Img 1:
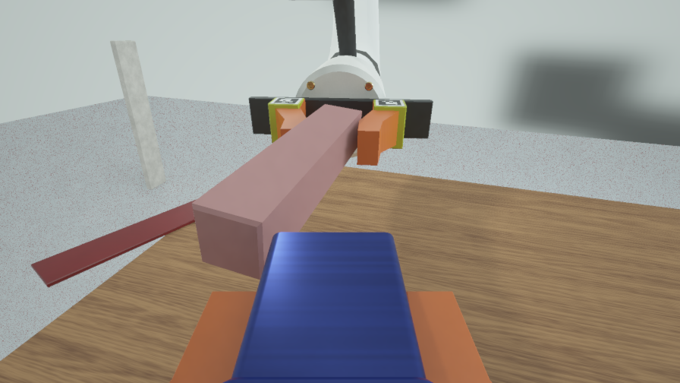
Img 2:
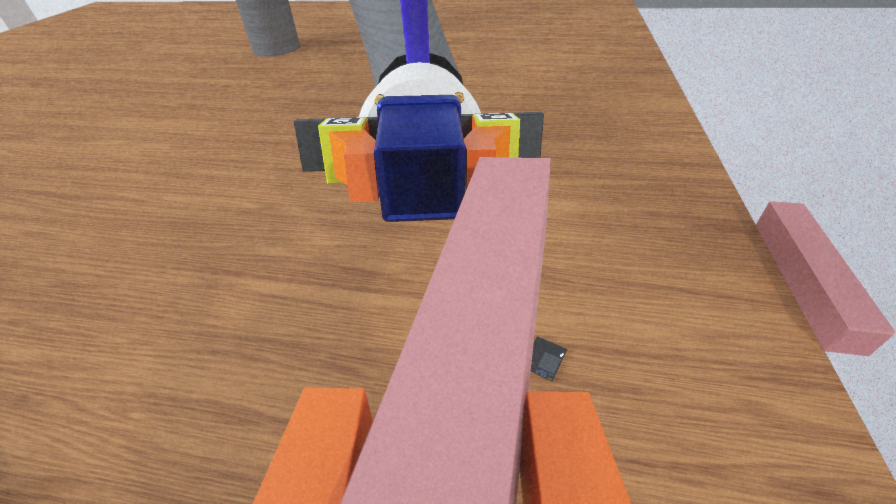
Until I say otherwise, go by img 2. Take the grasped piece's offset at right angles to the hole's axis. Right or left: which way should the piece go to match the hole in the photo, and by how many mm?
Left, 28.0 mm
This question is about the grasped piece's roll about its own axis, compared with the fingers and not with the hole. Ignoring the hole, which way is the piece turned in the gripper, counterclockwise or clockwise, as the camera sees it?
It's turned counterclockwise in the gripper.
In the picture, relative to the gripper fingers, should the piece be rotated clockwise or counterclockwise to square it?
It should be rotated clockwise.
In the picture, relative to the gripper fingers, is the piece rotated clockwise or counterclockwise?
It's rotated counterclockwise.
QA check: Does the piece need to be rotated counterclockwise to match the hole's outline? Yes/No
No
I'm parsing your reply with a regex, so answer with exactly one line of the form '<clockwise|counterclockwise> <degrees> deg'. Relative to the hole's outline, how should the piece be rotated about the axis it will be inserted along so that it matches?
clockwise 5.4 deg
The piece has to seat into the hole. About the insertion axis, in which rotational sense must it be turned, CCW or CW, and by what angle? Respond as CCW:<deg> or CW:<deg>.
CW:5.4
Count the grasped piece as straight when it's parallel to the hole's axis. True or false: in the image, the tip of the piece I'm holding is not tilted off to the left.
True
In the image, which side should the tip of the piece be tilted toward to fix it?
Left
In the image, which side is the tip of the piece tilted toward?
Right
